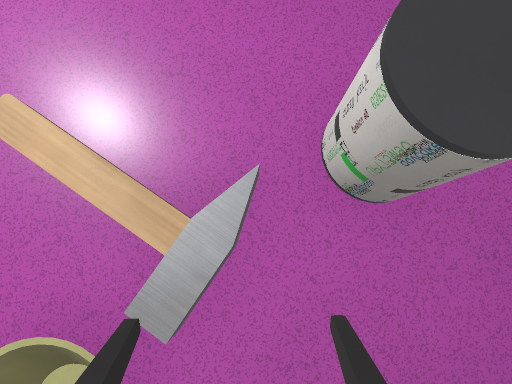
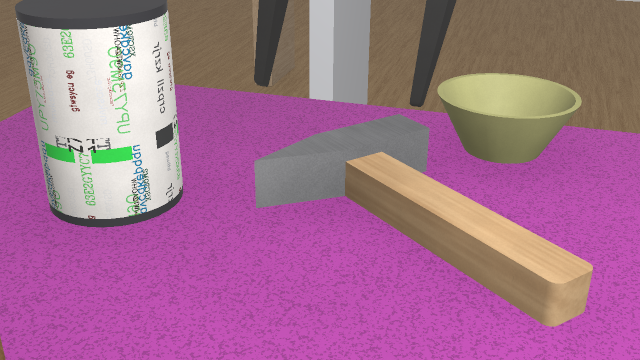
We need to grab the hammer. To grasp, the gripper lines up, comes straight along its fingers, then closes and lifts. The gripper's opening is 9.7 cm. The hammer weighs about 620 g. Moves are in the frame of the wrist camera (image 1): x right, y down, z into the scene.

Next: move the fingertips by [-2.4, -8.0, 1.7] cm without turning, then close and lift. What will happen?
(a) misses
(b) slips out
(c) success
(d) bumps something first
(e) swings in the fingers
a

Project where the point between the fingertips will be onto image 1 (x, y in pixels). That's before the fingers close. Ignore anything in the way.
[195, 167]

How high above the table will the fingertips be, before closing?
3.8 cm
